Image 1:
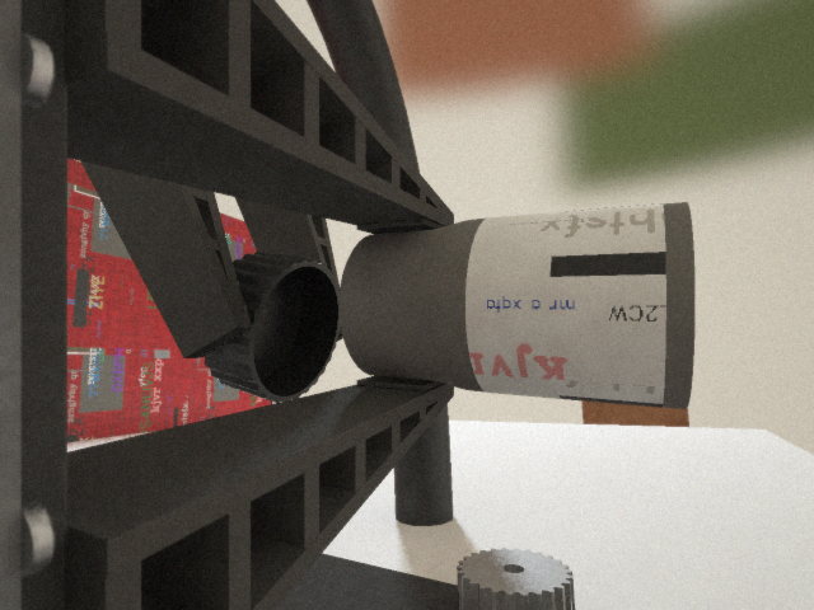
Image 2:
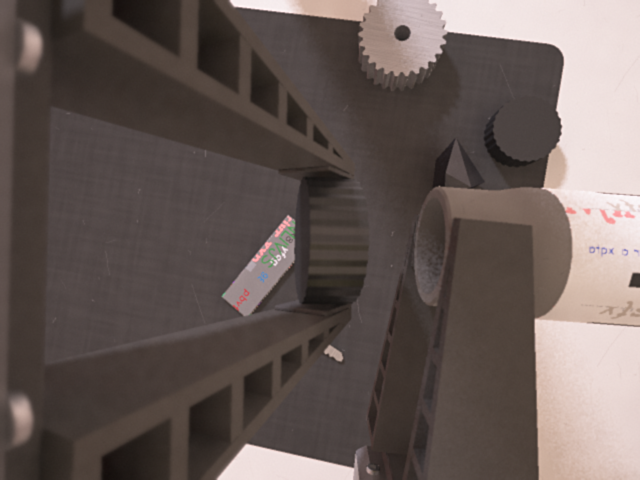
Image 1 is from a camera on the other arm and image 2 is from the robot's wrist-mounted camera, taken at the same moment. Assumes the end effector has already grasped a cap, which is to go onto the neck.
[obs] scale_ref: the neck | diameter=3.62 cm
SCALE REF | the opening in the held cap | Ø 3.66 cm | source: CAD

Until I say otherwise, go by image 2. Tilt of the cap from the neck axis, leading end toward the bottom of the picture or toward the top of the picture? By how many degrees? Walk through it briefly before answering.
Leading end at (350, 241)
10 mm back along its center line: (320, 240)
If it were straight, that would be at (320, 239)
The difference has a component of 1.5 px toward the bottom of the picture
At about 3.07 px/mm, that's 1.5 / 3.07 = 0.5 mm
Its rear end leans asin(0.5 / 10) = 3° that way, so its leading end points toward the top of the picture
Answer: up, 3°
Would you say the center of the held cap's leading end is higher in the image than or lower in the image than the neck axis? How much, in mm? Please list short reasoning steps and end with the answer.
Leading end at (350, 241), neck at (429, 245)
Gap along the axis ≈ 23.6 mm
Pushed straight on, it lands at (422, 246)
Its miss has a component of 1.4 px toward the bottom of the picture
Scale that way ≈ 3.15 px/mm
Offset = 1.4 / 3.15 = 0.4 mm
Answer: lower, 0.4 mm
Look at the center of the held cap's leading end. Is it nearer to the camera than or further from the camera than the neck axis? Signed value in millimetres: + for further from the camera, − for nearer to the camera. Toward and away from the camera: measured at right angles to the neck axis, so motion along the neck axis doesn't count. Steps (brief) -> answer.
Image 2: leading end at (350, 241), neck at (429, 245)
Image 1: leading end at (301, 331), neck at (377, 304)
Let g be the gap along the axis, d the offset away from image 2's camera, and s the offset downward in image 2
s ≈ 0.4 mm
In image 2 it looks 24.7 mm out along the axis: 0.96 g + 0.28 d = 24.7
In image 1 it looks 7.5 mm across the axis (down is positive): 1.0 d - 0.09 s = 7.5
Solving: g = 23.5 mm, d = 7.5 mm
Answer: +7.5
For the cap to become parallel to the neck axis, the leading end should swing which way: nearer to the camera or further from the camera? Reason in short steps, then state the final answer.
If it were straight, the cap would be seen about 86° from end-on
It's seen about 75° from end-on
Its rear end leans 86 - 75 = 11° nearer to the camera, so its leading end points further from the camera
Answer: nearer
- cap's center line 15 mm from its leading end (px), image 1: (259, 320)
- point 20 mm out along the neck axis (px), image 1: (314, 304)
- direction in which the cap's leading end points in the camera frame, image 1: [0.90, 0.19, -0.40]
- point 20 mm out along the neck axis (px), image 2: (364, 241)
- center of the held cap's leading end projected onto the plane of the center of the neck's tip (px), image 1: (374, 334)
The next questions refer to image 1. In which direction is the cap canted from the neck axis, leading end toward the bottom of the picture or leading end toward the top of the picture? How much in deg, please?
down, 10°
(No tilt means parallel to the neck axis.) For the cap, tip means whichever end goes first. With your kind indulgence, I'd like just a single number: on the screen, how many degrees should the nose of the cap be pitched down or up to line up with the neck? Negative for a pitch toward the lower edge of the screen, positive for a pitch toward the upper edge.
+10°
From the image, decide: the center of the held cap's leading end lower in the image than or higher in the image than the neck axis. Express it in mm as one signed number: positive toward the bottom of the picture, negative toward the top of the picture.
+7.5
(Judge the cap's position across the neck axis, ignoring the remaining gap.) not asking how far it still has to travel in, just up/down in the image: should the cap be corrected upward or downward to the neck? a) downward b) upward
b
